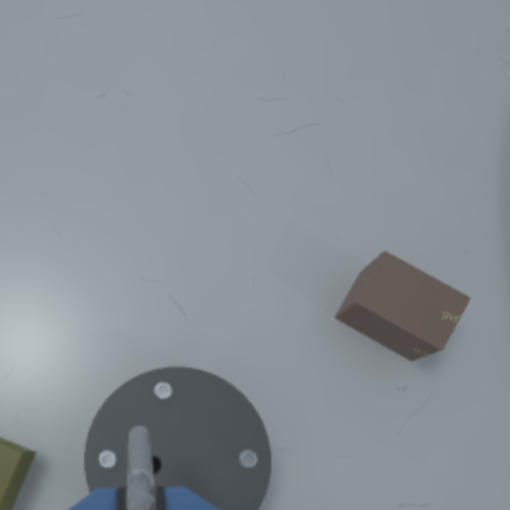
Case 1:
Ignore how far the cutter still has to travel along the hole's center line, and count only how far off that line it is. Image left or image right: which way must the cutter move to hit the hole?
Image right
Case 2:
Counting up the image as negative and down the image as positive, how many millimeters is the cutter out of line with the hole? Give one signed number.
-8.0 mm
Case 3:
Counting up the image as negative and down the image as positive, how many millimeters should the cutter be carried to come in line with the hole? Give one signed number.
+8.0 mm
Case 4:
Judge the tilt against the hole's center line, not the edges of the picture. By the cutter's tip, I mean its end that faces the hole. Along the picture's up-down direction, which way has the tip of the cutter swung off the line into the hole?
Upward
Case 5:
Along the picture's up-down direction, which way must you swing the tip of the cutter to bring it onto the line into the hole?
Downward
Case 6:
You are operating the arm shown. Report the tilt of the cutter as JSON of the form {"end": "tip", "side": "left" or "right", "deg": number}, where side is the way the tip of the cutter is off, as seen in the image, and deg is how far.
{"end": "tip", "side": "left", "deg": 2}
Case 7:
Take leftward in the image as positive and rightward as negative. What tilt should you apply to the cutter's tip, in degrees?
-2°
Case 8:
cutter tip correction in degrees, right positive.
2
